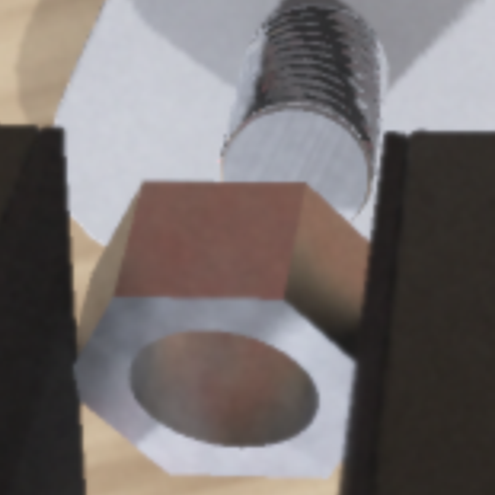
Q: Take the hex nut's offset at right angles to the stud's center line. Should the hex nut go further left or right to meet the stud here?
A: right
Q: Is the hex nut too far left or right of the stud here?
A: left
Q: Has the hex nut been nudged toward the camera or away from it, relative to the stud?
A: Toward it
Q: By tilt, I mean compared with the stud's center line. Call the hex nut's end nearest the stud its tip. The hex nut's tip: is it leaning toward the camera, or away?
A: toward
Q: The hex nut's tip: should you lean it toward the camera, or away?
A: away
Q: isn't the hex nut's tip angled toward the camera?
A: yes
